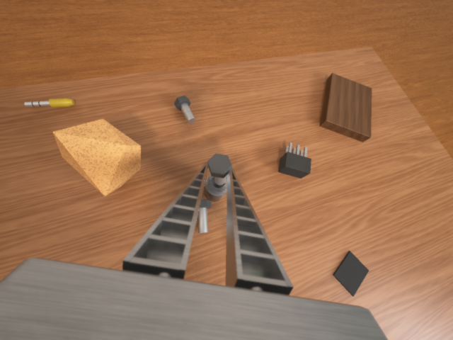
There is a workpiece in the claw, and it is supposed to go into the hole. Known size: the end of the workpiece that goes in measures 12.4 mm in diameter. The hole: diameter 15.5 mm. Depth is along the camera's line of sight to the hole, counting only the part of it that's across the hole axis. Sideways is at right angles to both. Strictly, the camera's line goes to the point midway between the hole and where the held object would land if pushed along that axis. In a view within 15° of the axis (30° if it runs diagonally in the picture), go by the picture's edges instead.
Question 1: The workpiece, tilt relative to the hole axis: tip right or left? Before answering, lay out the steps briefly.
Tip at (220, 180)
30 mm back along its center line: (219, 167)
If it were straight, that would be at (224, 171)
The difference has a component of 5.4 px left
At about 1.02 px/mm, that's 5.4 / 1.02 = 5.3 mm
Its tail end leans asin(5.3 / 30) = 10° that way, so its tip points right
Answer: Right
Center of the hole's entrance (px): (218, 181)
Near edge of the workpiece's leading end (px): (218, 184)
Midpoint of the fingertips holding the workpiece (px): (218, 168)
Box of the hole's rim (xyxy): [211, 174, 225, 187]
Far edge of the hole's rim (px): (221, 175)
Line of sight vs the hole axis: 18°
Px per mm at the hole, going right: 0.9
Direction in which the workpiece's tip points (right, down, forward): [-0.02, 0.45, 0.89]
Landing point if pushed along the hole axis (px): (219, 180)
